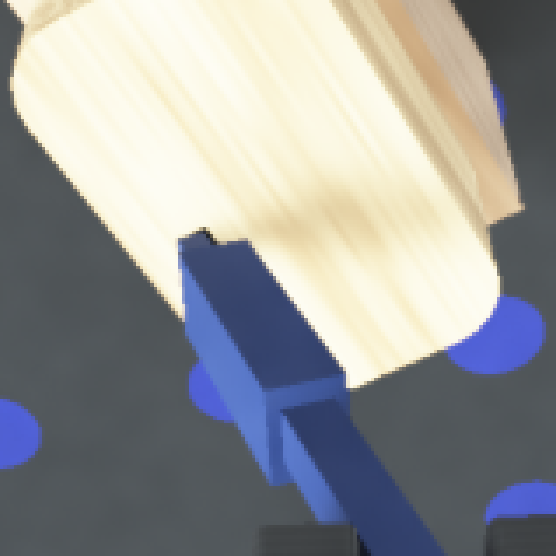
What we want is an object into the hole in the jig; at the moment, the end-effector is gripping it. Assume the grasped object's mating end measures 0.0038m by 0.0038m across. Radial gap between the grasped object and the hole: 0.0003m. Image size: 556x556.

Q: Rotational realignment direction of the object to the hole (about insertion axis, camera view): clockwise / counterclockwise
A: counterclockwise
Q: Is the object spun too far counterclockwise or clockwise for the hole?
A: Clockwise
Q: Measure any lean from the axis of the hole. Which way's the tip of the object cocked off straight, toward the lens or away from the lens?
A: Away
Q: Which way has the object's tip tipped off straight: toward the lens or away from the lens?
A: Away from the lens, by 15°.
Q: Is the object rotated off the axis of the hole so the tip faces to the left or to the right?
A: Left
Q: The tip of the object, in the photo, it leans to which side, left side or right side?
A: left
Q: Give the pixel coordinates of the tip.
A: x=191, y=247
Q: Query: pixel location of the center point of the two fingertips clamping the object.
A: x=420, y=550
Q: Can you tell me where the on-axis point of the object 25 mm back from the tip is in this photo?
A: x=244, y=329
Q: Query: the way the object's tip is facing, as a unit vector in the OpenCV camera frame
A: [-0.31, -0.35, 0.89]
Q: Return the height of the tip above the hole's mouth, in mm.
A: 1.6
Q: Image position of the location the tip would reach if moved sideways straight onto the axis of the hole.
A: x=200, y=251
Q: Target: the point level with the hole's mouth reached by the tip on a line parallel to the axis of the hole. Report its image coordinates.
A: x=191, y=240
